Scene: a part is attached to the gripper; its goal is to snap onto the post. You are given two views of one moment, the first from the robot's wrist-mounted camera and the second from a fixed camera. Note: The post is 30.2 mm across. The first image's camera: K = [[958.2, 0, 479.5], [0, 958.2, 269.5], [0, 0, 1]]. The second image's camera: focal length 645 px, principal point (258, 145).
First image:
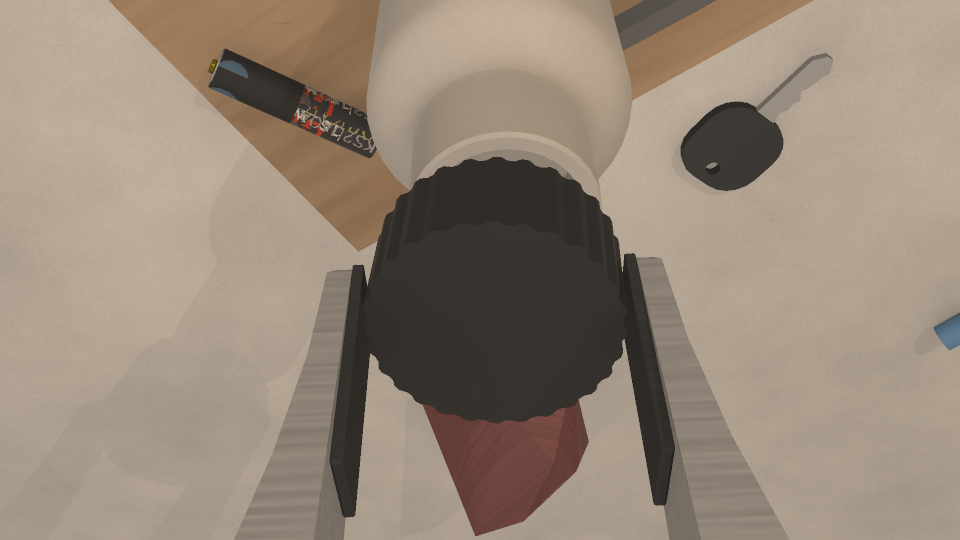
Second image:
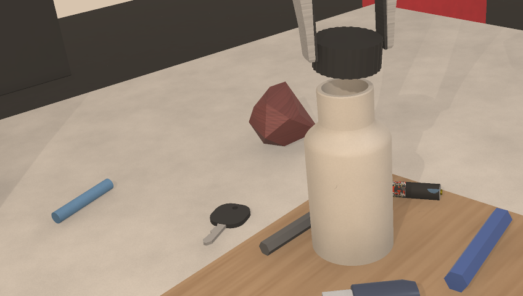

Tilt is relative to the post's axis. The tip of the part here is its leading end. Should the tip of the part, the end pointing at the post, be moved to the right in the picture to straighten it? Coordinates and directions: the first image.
No
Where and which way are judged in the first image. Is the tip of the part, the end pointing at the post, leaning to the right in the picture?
Yes
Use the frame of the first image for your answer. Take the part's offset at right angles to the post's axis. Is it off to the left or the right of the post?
left
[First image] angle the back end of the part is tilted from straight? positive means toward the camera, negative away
+4°
